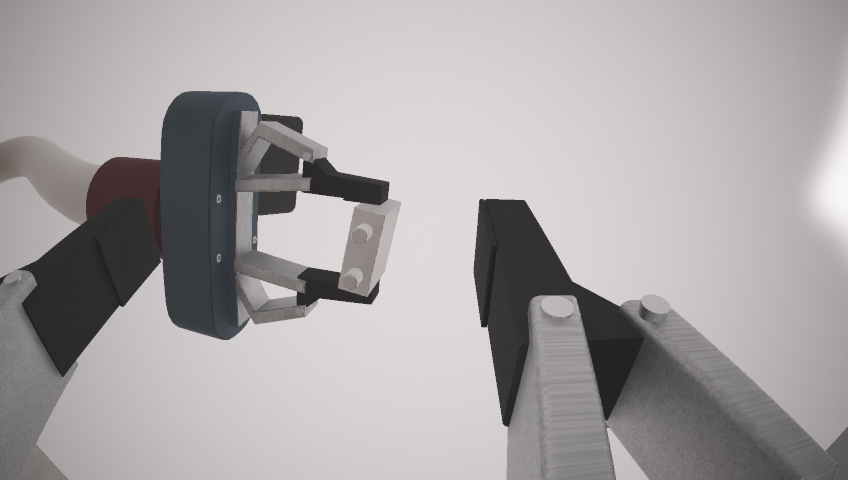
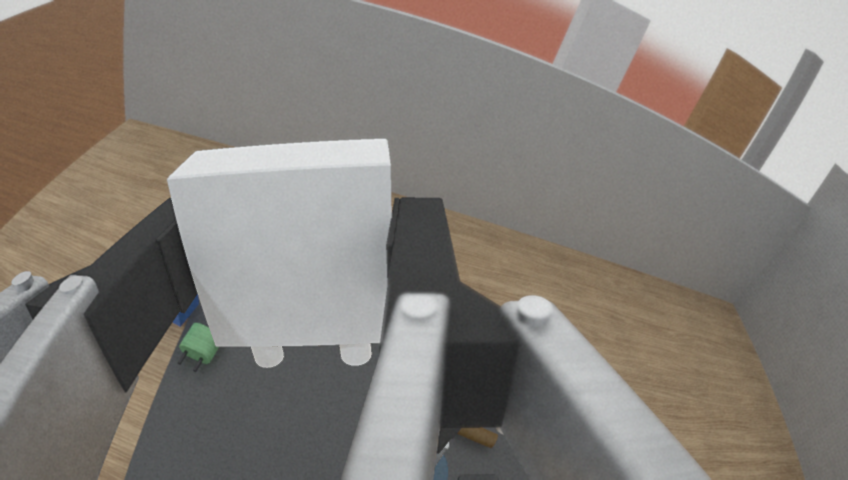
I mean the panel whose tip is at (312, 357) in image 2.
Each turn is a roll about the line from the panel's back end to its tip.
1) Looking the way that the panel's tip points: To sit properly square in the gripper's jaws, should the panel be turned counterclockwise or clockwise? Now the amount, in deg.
7° clockwise
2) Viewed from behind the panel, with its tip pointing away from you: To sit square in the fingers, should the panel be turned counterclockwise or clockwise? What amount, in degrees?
7° clockwise
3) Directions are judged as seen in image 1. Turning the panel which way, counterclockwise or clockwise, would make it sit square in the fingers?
Counterclockwise
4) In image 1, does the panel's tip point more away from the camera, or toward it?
Toward
